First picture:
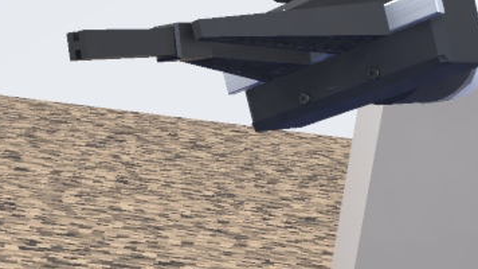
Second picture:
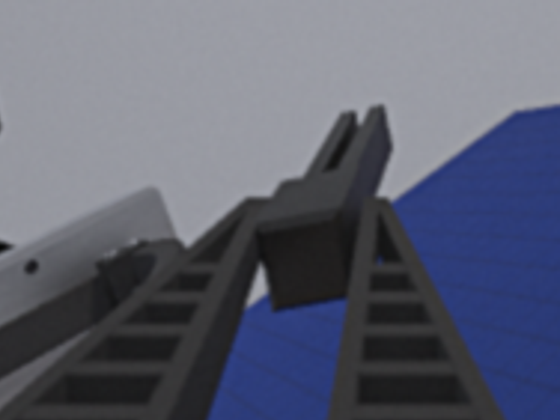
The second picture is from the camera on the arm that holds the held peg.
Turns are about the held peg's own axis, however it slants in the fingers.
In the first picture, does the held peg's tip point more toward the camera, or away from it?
Toward

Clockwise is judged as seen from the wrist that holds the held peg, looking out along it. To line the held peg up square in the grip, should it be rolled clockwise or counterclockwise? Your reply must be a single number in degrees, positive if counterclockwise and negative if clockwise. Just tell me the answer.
-12

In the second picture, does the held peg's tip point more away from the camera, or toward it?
Away

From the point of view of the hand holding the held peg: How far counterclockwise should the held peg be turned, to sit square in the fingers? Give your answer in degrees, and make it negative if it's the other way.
-12
